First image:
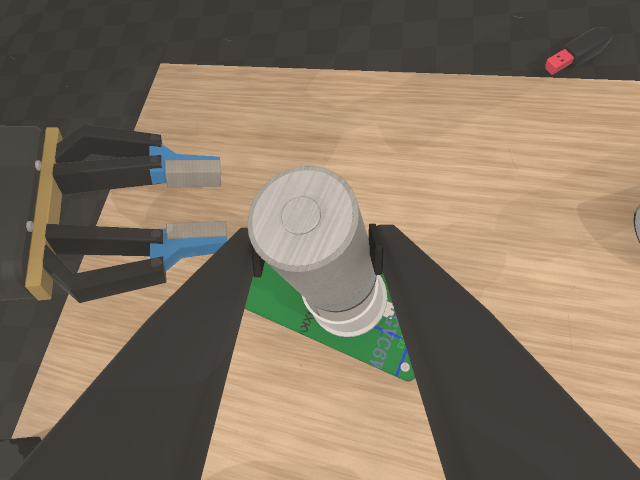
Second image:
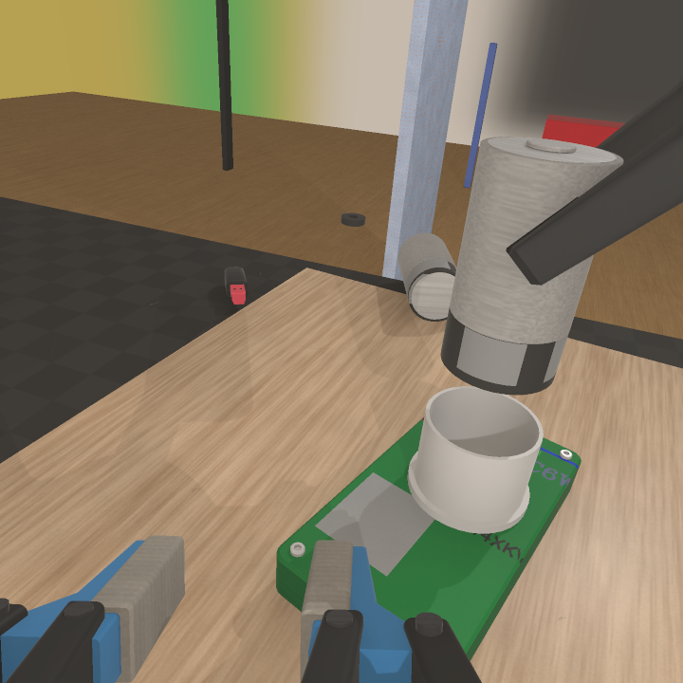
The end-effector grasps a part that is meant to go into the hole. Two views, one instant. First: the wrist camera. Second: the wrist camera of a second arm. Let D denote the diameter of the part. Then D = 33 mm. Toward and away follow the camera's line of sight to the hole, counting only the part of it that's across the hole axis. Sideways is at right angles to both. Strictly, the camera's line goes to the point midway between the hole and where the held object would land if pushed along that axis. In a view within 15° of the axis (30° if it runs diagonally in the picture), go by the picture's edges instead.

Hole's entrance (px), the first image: [338, 284]
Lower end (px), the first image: [337, 273]
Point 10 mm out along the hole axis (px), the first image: [334, 279]
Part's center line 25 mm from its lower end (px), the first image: [325, 254]
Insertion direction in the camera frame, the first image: [0.21, 0.33, 0.92]
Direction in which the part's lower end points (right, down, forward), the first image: [0.20, 0.34, 0.92]
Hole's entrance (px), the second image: [483, 419]
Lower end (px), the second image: [496, 363]
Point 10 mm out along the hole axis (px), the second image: [490, 393]
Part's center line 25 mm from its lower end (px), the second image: [515, 286]
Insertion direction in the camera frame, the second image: [-0.07, 0.86, 0.51]
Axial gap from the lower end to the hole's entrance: 19.1 mm
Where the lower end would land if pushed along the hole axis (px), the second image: [483, 414]
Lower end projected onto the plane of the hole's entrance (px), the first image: [344, 284]
